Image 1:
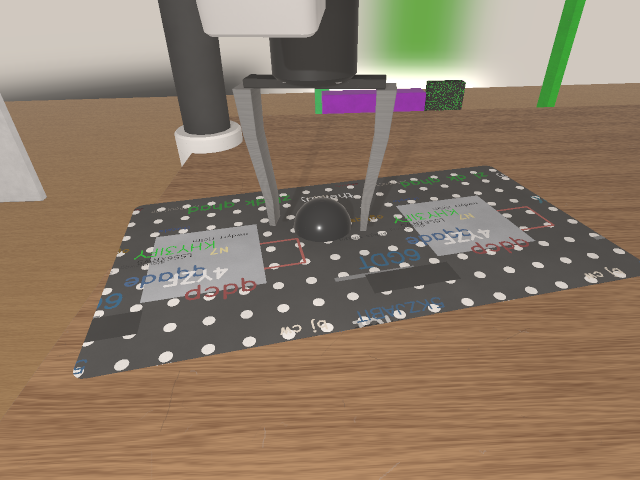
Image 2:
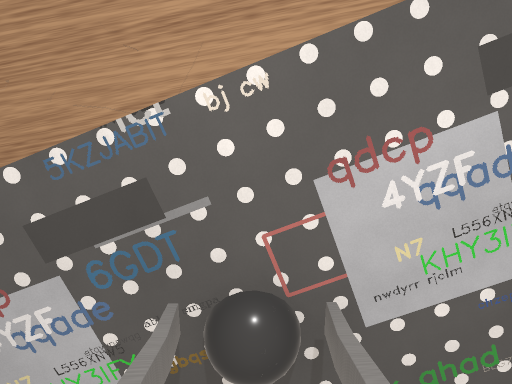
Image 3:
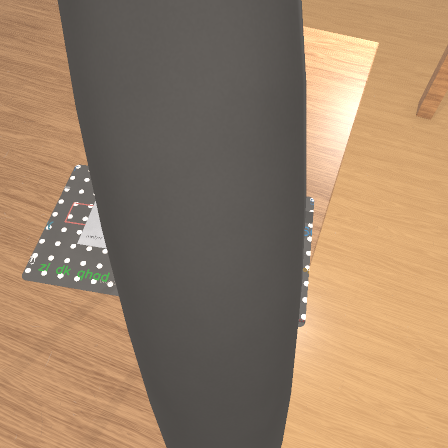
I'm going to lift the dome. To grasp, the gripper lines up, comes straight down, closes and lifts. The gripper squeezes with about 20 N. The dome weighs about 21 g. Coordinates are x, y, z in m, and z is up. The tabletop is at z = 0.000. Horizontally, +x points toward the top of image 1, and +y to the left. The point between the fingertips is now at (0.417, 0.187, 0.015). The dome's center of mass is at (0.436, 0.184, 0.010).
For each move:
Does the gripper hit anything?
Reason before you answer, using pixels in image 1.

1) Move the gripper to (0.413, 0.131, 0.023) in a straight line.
Path of the gripper's tip: (318, 222) to (388, 215)
Height above the table: 0.015 m to 0.023 m
After 0.019 m, a finger hits the dome at (302, 213).
Answer: Yes.
